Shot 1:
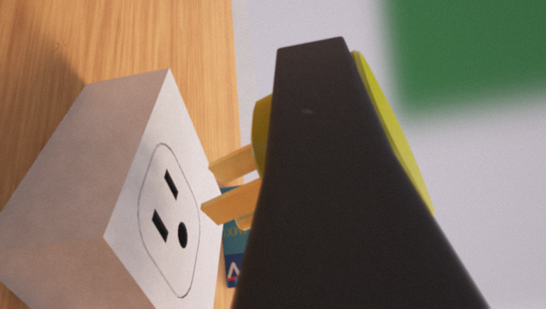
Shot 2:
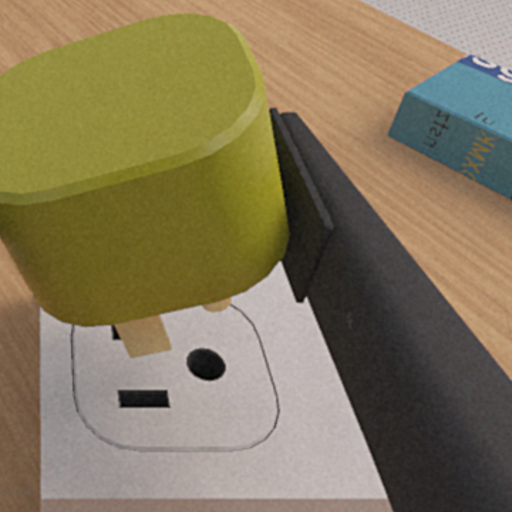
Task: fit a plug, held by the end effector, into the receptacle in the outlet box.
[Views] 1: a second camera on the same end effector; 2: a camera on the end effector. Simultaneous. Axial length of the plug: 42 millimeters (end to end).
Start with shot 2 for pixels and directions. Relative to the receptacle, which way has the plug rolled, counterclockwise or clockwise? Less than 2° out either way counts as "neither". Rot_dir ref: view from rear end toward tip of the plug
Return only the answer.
neither
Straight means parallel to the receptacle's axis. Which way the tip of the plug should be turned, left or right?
It should be turned to the left.
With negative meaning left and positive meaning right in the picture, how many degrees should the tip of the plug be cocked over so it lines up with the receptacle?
-18.7°
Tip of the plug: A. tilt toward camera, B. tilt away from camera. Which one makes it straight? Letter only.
A
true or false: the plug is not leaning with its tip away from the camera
false
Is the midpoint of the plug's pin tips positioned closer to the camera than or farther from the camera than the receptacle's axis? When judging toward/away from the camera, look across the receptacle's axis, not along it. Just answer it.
farther
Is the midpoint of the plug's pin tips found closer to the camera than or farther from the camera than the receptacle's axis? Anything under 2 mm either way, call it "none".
none
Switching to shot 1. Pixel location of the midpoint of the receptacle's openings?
[174, 219]
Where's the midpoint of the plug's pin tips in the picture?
[225, 207]
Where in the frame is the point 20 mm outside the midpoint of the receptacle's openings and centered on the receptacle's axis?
[257, 207]
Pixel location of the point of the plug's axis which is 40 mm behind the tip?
[388, 136]
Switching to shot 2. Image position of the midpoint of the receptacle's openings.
[170, 364]
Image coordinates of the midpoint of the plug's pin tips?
[178, 309]
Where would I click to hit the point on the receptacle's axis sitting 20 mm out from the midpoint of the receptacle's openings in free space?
[187, 283]
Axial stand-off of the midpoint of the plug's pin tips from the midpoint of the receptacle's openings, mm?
12.3 mm
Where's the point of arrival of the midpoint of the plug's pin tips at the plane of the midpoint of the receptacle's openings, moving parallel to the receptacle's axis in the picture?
[168, 357]
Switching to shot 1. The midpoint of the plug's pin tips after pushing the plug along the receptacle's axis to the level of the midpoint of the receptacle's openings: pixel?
[175, 214]
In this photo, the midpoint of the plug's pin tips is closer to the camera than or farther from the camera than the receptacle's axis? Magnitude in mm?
farther, 0.9 mm
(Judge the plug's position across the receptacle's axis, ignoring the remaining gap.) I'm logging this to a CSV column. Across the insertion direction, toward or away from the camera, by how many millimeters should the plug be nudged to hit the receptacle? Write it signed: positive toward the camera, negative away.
0.9
